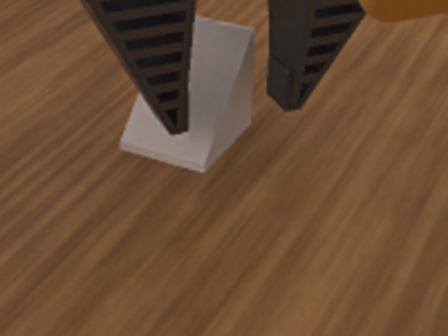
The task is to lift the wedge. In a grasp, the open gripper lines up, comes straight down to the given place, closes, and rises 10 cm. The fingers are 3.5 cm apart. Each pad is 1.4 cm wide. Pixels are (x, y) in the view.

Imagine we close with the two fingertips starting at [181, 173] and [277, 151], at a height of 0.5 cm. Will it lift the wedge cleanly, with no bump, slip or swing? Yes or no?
No
